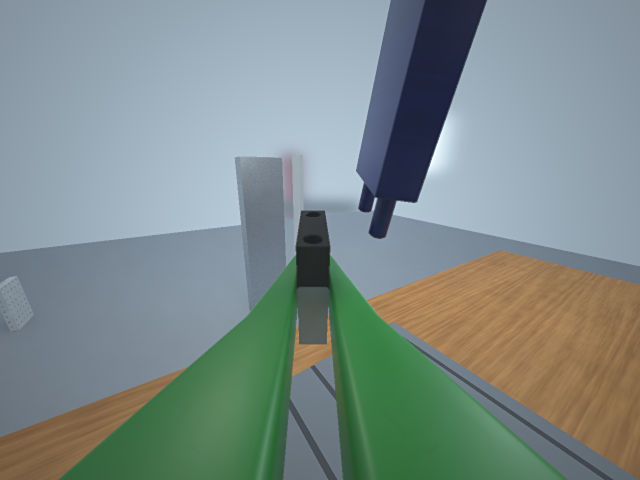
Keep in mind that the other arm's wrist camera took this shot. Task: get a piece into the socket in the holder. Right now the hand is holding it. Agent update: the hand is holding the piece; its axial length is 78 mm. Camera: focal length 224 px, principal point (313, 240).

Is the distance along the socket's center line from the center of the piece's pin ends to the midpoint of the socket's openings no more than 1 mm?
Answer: yes
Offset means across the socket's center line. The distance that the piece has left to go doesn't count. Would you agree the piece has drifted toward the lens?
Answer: No
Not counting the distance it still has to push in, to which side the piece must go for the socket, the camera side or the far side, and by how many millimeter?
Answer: To the camera side, 4.3 mm.
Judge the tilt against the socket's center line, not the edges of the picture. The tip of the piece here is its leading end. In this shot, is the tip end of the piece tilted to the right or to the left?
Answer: It's tilted to the left.
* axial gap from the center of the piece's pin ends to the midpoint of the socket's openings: 0.7 mm
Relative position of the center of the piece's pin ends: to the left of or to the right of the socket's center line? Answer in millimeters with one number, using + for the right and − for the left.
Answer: 20.1
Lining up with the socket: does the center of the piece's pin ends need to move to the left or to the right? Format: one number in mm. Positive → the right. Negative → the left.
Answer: -20.1
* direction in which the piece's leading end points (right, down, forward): [-0.12, 0.88, 0.46]
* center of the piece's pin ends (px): (369, 221)
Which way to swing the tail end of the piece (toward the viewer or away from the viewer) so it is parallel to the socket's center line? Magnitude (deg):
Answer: 1 degree away
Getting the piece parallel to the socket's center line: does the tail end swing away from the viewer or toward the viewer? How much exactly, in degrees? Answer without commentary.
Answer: 1 degree away
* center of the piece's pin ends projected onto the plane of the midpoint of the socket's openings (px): (369, 223)
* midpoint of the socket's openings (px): (313, 225)
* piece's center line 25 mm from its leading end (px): (388, 147)
